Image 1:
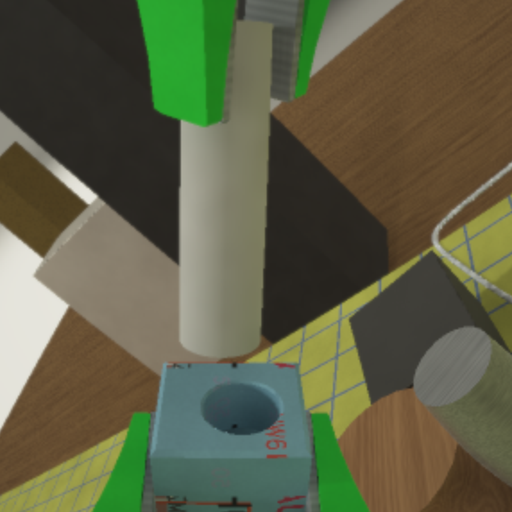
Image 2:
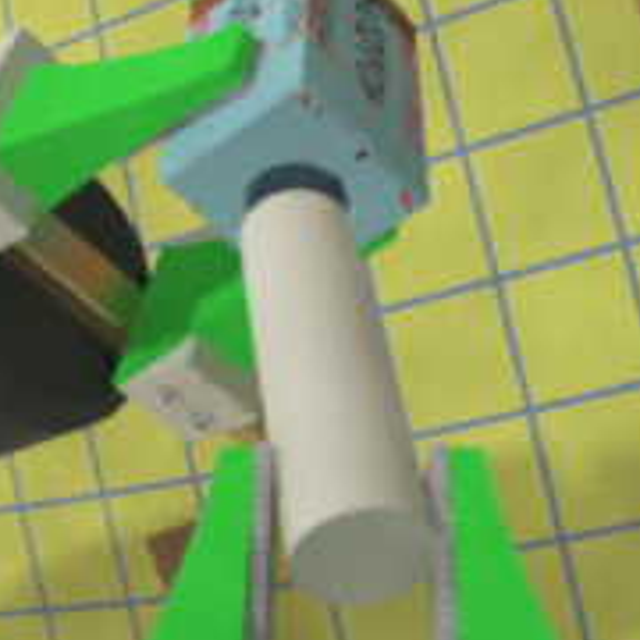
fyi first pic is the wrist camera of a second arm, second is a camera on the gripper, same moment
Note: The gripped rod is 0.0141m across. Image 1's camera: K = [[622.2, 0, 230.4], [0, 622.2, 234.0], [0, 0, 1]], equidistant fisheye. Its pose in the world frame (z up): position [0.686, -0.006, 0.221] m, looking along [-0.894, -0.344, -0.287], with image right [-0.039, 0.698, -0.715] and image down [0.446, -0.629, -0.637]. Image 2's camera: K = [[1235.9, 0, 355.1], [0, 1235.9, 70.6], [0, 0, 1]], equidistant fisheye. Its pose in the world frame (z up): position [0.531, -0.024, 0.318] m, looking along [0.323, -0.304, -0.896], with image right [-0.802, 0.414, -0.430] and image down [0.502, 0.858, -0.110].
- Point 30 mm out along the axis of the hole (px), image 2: (290, 363)
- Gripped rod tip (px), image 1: (220, 339)
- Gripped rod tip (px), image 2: (295, 236)
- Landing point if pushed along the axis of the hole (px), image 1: (220, 394)
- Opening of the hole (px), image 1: (241, 406)
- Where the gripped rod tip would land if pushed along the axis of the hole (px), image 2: (298, 176)
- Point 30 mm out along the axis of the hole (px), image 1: (243, 262)
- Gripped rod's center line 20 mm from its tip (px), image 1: (222, 229)
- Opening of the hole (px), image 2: (298, 206)
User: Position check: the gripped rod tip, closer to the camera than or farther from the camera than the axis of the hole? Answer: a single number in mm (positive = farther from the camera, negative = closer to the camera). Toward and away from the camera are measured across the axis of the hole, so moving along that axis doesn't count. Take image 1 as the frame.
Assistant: 3.4
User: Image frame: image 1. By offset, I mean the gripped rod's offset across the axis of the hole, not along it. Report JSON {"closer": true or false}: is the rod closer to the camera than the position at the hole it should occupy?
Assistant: {"closer": false}
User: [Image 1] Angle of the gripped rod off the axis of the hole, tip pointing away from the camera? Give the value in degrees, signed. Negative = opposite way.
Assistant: -10.0
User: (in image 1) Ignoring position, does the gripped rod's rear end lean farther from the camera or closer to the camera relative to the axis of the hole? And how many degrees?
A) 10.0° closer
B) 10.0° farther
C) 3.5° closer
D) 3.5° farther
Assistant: B
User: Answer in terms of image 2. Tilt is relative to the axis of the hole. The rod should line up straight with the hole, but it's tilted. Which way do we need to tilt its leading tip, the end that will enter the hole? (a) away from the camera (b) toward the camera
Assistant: b
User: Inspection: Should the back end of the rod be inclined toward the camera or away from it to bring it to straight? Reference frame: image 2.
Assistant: The back end should be inclined 5.7° away from the camera.
